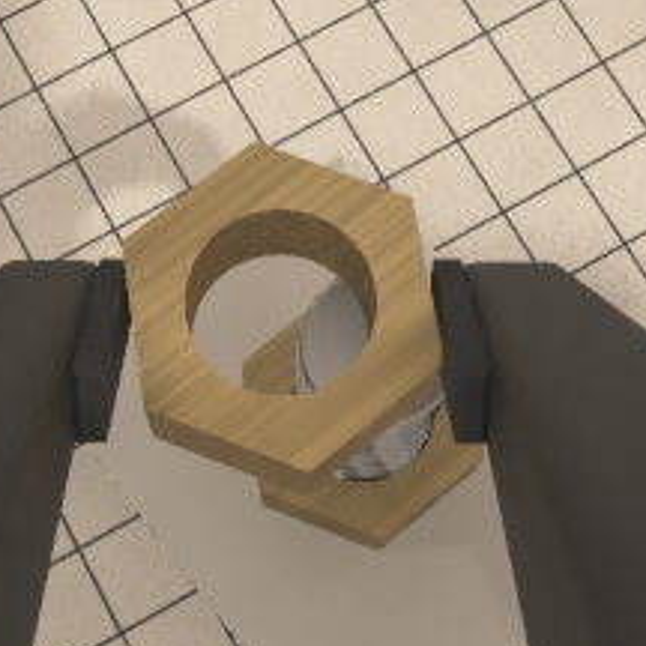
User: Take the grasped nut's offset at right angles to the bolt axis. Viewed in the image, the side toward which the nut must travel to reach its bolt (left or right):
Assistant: Right
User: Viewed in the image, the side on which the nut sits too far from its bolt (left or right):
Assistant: Left
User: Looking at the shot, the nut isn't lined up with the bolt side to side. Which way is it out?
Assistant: Left
